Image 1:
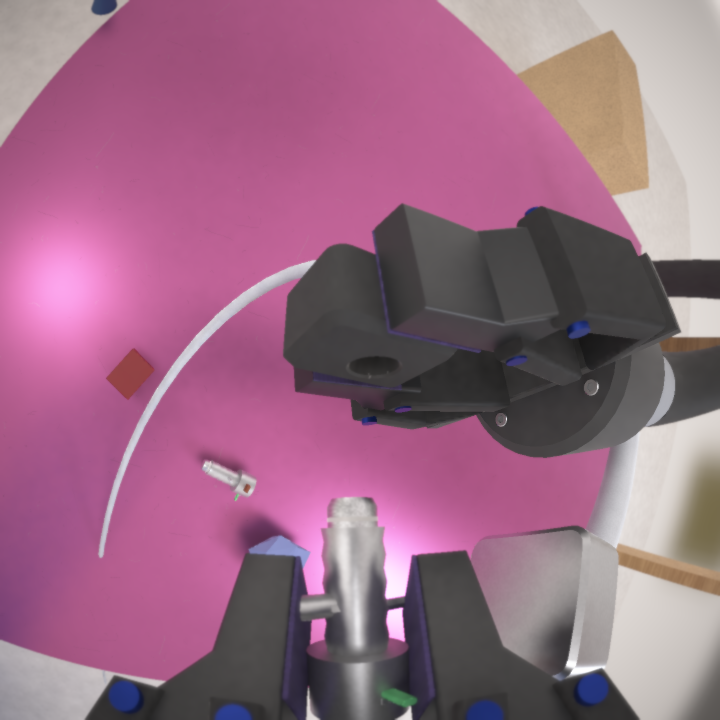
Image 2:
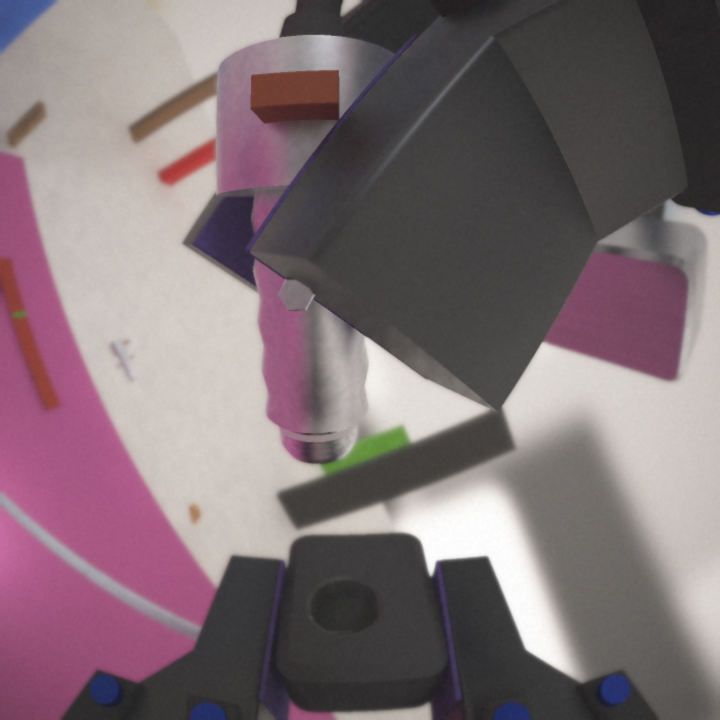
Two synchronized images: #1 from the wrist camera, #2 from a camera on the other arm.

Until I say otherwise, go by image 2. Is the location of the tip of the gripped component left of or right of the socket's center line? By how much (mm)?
left, 2.0 mm
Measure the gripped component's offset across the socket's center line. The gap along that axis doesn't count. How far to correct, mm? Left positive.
-2.0 mm
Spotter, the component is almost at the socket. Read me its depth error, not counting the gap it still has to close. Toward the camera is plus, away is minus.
-4.6 mm
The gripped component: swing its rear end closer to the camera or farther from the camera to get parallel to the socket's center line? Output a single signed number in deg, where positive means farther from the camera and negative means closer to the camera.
+0.7
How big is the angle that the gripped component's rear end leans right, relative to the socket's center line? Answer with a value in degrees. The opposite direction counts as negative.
+0.3
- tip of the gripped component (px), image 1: (351, 498)
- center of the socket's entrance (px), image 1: (374, 368)
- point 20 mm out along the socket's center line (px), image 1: (378, 465)
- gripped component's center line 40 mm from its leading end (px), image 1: (359, 701)
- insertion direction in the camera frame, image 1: [-0.02, -0.91, 0.41]
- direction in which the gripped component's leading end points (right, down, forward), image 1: [-0.04, -0.91, 0.41]
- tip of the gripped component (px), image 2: (319, 445)
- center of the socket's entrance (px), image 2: (344, 604)
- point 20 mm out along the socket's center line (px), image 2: (340, 509)
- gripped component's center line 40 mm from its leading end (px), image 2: (310, 80)
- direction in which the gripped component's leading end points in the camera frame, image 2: [0.00, 0.93, 0.36]
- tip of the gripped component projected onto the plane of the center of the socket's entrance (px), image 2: (329, 581)
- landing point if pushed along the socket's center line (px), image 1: (349, 367)
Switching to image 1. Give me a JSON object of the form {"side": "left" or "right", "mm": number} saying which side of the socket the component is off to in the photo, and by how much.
{"side": "left", "mm": 5.0}
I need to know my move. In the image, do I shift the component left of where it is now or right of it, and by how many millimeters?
Right of it, 5.0 mm
